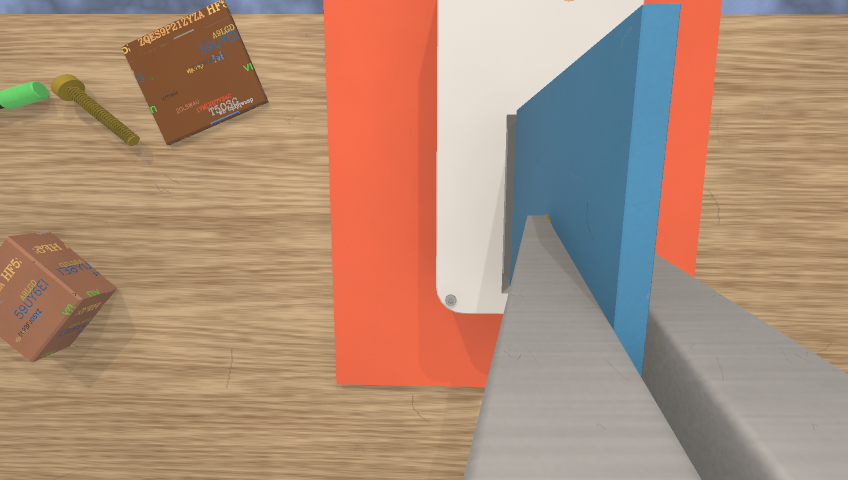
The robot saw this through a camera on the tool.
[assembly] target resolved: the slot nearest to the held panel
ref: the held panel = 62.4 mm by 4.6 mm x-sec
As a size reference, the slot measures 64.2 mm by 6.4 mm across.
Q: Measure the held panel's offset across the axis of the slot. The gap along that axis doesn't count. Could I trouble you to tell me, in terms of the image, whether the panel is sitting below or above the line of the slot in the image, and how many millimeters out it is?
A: Above, 1.3 mm
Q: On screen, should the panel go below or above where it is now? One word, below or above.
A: below
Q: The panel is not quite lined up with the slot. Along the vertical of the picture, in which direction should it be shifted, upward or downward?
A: Downward
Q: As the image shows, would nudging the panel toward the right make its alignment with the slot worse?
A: Yes
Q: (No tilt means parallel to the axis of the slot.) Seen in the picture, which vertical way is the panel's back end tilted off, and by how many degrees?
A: Down, 2°
